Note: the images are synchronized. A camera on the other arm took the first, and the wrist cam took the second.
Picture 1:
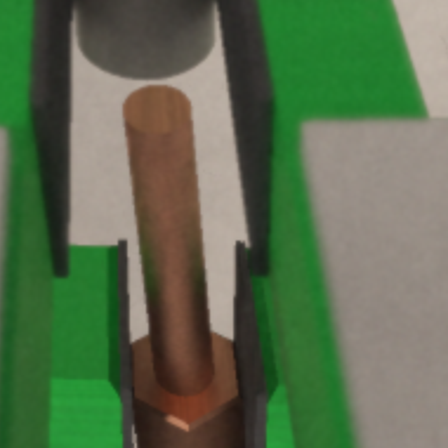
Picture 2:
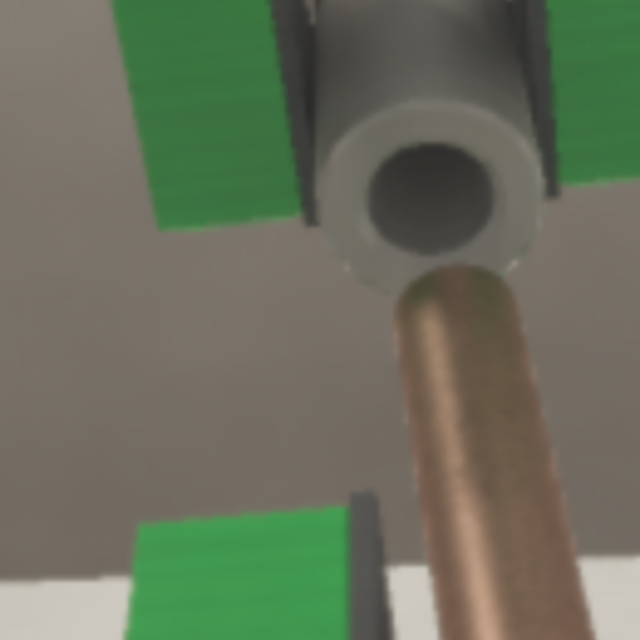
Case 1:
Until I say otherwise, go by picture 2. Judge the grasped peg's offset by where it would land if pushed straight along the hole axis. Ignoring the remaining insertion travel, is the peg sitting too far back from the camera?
Yes.

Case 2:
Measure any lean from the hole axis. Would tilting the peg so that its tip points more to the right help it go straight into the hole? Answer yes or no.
yes

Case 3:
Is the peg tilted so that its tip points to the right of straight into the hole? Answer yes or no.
no

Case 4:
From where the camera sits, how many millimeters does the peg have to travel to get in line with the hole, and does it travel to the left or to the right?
0.8 mm, to the left
